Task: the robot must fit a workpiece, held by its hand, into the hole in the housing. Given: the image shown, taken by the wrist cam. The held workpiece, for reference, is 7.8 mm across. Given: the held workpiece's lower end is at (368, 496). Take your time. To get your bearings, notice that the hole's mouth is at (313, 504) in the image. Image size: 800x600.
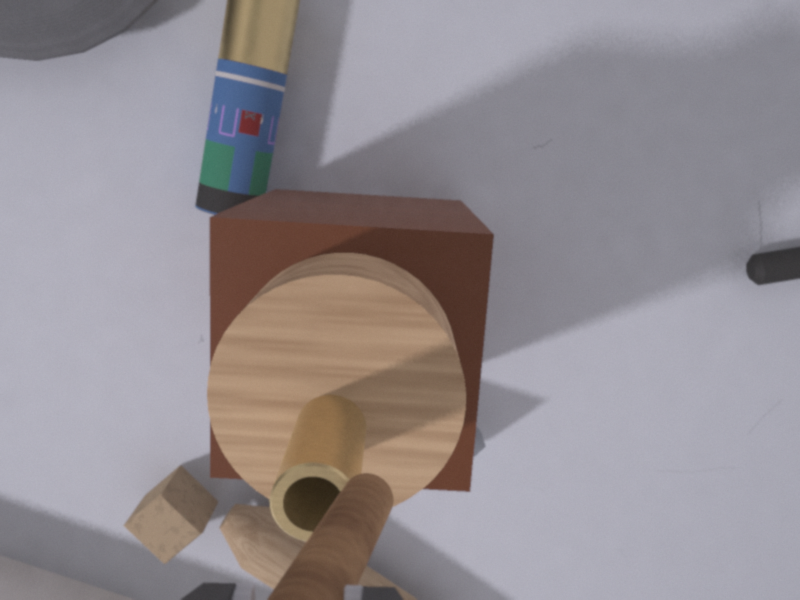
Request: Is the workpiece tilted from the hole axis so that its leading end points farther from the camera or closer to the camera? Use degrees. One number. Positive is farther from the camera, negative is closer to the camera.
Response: 7
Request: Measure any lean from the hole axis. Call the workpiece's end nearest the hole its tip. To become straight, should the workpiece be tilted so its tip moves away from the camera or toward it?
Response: It should be tilted so its tip moves toward the camera.
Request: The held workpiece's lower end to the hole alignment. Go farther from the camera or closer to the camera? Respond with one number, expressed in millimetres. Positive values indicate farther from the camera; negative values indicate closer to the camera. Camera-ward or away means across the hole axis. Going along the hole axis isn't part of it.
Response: 3.6
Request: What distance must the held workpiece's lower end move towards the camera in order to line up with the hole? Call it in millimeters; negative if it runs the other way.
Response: -3.6
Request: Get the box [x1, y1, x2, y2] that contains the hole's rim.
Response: [283, 476, 344, 531]
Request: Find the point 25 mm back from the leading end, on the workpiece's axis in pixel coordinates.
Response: (324, 576)
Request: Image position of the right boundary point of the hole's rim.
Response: (343, 508)
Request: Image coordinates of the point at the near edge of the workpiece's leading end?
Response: (372, 476)
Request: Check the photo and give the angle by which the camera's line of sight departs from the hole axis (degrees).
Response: 30°
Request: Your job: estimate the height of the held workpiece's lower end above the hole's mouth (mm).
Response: 1.8 mm
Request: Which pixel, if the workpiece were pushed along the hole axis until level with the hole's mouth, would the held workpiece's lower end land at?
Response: (369, 490)
